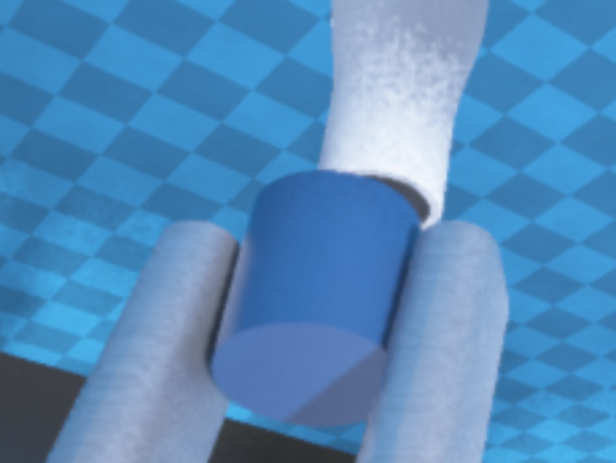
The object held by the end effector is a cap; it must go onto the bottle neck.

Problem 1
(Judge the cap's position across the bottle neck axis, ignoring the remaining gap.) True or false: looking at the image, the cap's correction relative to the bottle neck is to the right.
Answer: True

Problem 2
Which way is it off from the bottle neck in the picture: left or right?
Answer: Left

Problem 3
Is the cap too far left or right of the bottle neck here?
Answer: left

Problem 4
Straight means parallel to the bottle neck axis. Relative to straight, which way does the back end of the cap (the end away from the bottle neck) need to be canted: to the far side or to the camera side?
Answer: Far side
